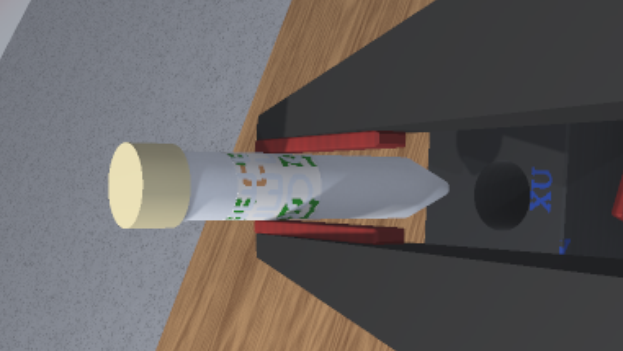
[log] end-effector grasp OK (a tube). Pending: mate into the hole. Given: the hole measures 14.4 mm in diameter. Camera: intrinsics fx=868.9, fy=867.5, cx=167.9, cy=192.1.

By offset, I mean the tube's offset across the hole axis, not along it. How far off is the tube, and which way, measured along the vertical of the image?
2 mm toward the top
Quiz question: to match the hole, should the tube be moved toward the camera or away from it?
Toward it
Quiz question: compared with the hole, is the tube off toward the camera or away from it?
Away from it
